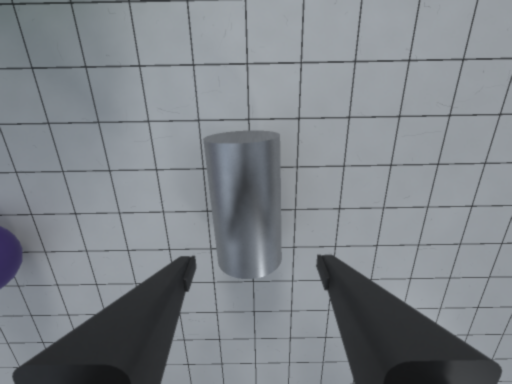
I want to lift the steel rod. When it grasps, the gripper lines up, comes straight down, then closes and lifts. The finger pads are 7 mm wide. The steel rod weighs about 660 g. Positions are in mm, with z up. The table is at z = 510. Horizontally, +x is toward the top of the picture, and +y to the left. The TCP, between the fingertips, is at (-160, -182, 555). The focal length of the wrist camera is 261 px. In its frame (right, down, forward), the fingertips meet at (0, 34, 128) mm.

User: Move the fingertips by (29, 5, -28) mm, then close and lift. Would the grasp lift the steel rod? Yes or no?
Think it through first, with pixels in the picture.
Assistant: Open fingertips: (192, 186) and (300, 185)
Their height above the table: 17 mm
Way in: clear.
The fingers overlap it by 21 mm from their tips.
Width at the pads: 38 mm
Once gripped, the pads press on it head-on.
Weight: about 660 g
Center of mass: (246, 202), 9 mm horizontally from the middle of where it's gripped
The pads can hold that.
Answer: Yes

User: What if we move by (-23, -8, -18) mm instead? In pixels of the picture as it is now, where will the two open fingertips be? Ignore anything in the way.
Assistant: (219, 275) and (319, 274)

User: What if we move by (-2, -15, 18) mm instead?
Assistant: (222, 291) and (359, 289)
